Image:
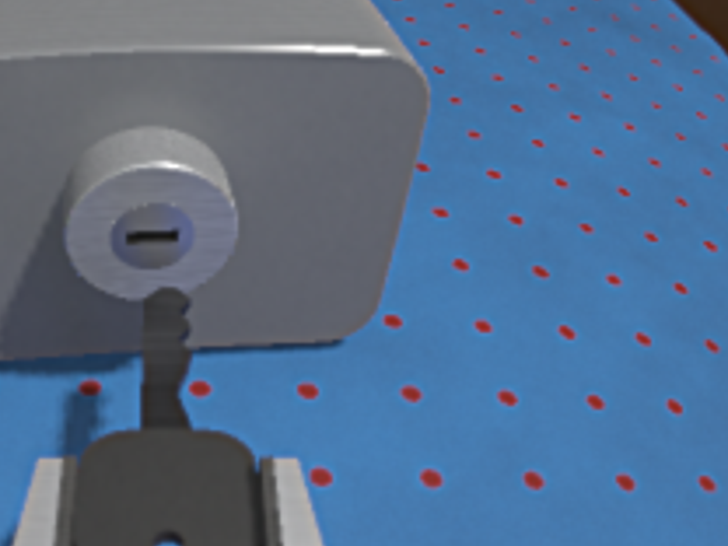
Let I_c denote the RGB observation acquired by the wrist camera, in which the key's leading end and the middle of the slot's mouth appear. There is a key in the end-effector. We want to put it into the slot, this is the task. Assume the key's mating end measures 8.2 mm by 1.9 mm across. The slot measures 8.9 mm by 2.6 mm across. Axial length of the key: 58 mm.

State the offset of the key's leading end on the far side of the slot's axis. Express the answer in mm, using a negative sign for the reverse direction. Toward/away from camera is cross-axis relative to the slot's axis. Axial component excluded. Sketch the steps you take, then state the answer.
Leading end at (167, 291), slot at (152, 237)
Gap along the axis ≈ 3.7 mm
Pushed straight in, it lands at (165, 277)
Its miss has a component of 42.4 px to the far side
Scale that way ≈ 4.5 px/mm
Offset = 42.4 / 4.5 = 9.4 mm
Answer: 9.4

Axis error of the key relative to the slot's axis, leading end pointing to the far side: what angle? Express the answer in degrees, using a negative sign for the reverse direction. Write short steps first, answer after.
If it were straight, the key would be seen about 42° from end-on
It's seen about 39° from end-on
Its rear end leans 42 - 39 = 3° to the near side, so its leading end points to the far side
Answer: 3

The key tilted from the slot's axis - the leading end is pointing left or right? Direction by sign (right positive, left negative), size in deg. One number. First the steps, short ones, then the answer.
Leading end at (167, 291)
50 mm back along its center line: (167, 529)
If it were straight, that would be at (208, 537)
The difference has a component of 38.5 px left
At about 7.47 px/mm, that's 38.5 / 7.47 = 5.2 mm
Its rear end leans asin(5.2 / 50) = 6° that way, so its leading end points right
Answer: 6

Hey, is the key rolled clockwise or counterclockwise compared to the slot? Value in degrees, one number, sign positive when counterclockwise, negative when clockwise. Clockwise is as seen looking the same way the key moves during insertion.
1
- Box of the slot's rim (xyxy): [125, 229, 179, 244]
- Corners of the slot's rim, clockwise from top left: (125, 232), (179, 229), (178, 242), (125, 244)
